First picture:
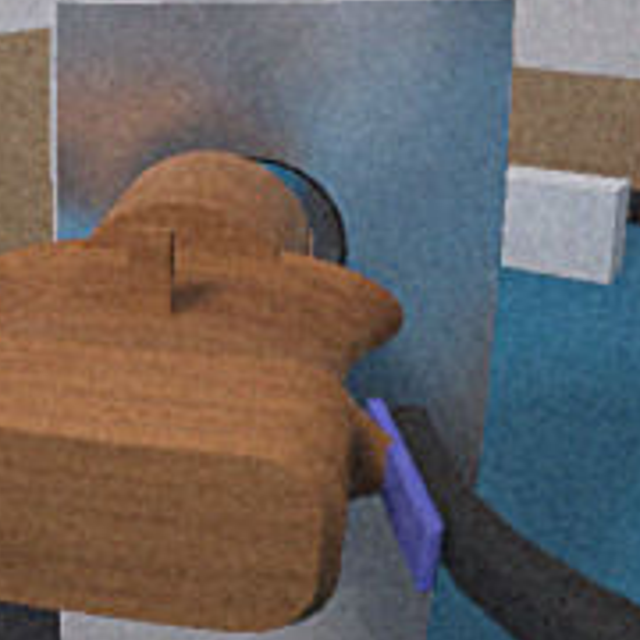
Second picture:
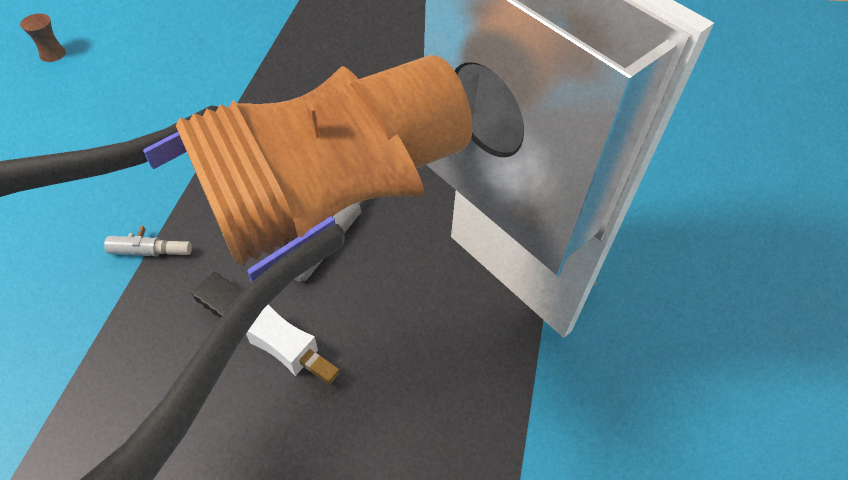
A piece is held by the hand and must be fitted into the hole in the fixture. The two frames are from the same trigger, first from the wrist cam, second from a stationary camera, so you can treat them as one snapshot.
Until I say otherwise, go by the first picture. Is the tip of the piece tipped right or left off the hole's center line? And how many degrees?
Right, 13°
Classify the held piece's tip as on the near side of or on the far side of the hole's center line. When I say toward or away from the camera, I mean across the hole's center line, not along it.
Near side
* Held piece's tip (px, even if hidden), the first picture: (211, 245)
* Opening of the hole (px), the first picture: (245, 256)
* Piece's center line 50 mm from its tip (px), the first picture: (138, 394)
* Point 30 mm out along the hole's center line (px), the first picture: (267, 328)
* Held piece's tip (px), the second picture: (448, 102)
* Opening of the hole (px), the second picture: (485, 111)
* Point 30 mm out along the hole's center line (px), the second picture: (415, 155)
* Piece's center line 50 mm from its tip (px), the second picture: (299, 157)
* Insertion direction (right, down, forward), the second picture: [0.74, -0.53, 0.40]
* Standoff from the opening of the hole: 11.0 mm
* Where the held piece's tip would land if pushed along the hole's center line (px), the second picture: (473, 87)
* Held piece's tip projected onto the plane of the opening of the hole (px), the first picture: (206, 223)
